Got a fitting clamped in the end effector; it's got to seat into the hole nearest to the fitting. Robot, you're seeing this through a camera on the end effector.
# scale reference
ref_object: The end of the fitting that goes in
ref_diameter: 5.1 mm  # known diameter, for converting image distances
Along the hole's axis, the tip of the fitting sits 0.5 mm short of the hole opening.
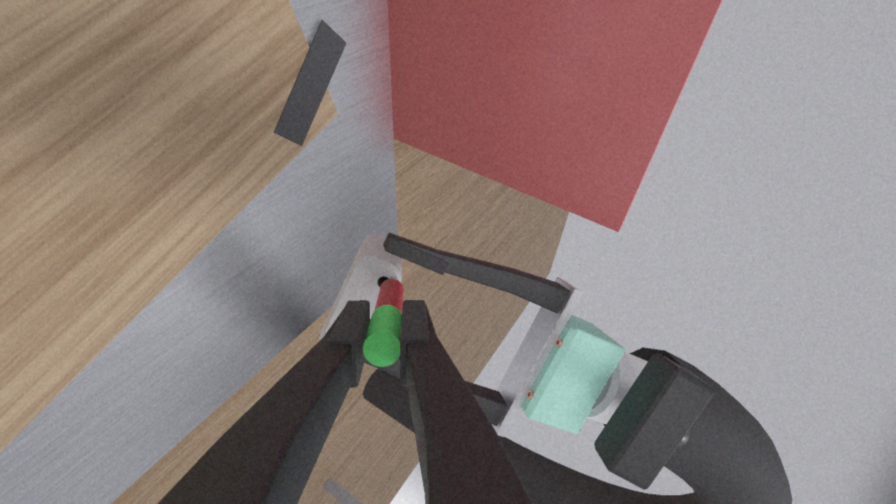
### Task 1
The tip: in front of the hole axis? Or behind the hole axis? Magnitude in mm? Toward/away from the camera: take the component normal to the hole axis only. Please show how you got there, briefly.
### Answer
Tip at [393, 281], hole at [383, 282]
Gap along the axis ≈ 0.5 mm
Pushed straight in, it lands at [393, 281]
Its miss has a component of 2.0 px toward the viewer
Scale that way ≈ 2.17 px/mm
Offset = 2.0 / 2.17 = 0.9 mm
So: 0.9 mm in front

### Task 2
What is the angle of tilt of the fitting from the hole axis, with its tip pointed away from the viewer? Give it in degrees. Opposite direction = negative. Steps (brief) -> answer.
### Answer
If it were straight, the fitting would be seen about 15° from end-on
It's seen about 15° from end-on
Its tail end leans 15 - 15 = 0°
So: 0

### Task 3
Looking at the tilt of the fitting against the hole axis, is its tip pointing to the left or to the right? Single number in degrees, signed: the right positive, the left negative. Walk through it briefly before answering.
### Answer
Tip at [393, 281]
50 mm back along its center line: [386, 320]
If it were straight, that would be at [390, 321]
The difference has a component of 3.8 px to the left
At about 3.03 px/mm, that's 3.8 / 3.03 = 1.3 mm
Its tail end leans asin(1.3 / 50) = 1° that way, so its tip points to the right
So: 1

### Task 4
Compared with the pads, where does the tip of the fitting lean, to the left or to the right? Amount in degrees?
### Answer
0°

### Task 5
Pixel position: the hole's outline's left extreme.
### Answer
[377, 281]

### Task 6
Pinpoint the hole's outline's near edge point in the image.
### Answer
[384, 276]

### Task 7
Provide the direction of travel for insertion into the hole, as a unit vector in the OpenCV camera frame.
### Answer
[-0.12, -0.21, 0.97]

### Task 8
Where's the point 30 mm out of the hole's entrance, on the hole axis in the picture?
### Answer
[380, 303]

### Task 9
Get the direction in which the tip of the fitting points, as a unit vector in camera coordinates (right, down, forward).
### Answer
[-0.09, -0.21, 0.97]

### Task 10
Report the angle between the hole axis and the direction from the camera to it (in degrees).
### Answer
15
